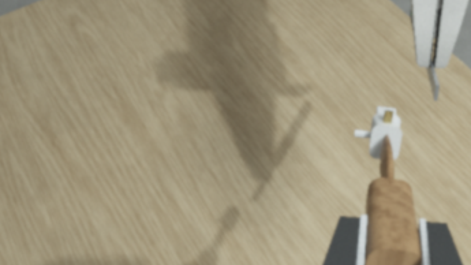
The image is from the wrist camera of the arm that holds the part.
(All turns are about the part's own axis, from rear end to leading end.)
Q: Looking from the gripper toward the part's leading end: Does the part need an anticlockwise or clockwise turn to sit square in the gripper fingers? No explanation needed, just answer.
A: Anticlockwise
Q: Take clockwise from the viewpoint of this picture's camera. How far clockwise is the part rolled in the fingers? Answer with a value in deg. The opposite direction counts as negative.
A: 4
